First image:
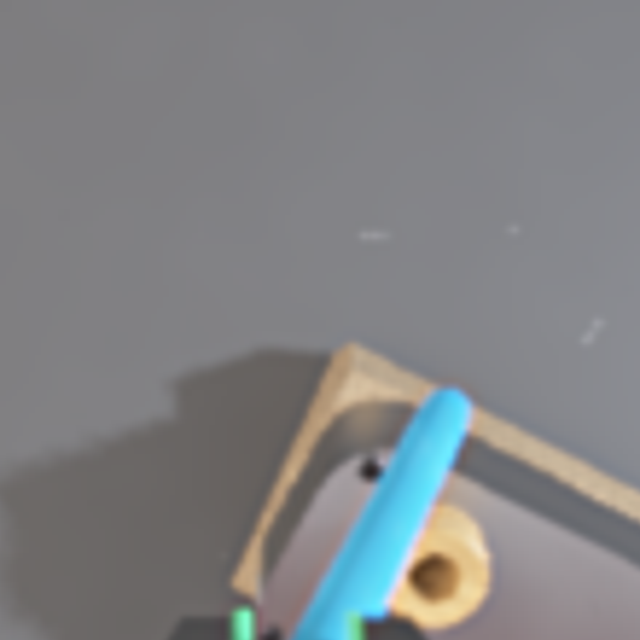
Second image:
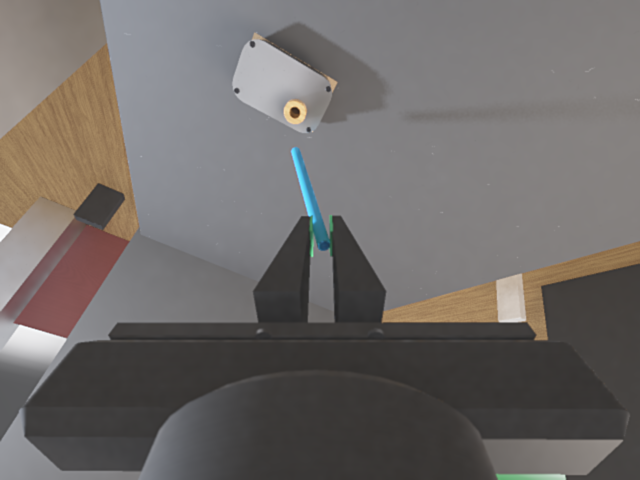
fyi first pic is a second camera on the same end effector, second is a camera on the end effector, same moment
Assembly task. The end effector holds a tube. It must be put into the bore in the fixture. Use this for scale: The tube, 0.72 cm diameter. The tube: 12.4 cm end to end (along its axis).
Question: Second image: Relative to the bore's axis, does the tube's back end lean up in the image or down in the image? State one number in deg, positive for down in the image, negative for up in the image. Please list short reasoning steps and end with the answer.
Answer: Tip at (295, 151)
50 mm back along its center line: (304, 179)
If it were straight, that would be at (290, 172)
The difference has a component of 7.5 px down in the image
At about 1.37 px/mm, that's 7.5 / 1.37 = 5.5 mm
Its back end leans asin(5.5 / 50) = 6° that way, so its tip points up in the image
=> +6
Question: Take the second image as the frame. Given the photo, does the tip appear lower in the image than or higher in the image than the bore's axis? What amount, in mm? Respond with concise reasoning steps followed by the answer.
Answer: Tip at (295, 151), bore at (294, 112)
Gap along the axis ≈ 3.7 mm
Pushed straight in, it lands at (296, 150)
Its miss has a component of 37.4 px down in the image
Scale that way ≈ 1.27 px/mm
Offset = 37.4 / 1.27 = 29.4 mm
=> 29.4 mm lower
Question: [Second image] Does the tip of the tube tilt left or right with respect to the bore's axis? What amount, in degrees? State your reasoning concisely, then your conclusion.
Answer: Tip at (295, 151)
50 mm back along its center line: (304, 179)
If it were straight, that would be at (290, 172)
The difference has a component of 13.4 px right
At about 1.43 px/mm, that's 13.4 / 1.43 = 9.4 mm
Its back end leans asin(9.4 / 50) = 11° that way, so its tip points left
=> 11° left
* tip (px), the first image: (445, 412)
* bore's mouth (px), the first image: (434, 579)
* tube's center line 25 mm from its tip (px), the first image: (424, 455)
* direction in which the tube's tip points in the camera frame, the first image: [0.20, -0.42, 0.89]
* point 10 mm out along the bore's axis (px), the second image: (293, 115)
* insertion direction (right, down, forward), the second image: [0.01, -0.55, 0.84]
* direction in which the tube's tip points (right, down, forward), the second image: [-0.18, -0.63, 0.76]
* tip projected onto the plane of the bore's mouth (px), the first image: (443, 403)
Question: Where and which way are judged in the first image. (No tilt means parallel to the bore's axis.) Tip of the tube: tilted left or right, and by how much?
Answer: Right by 9°
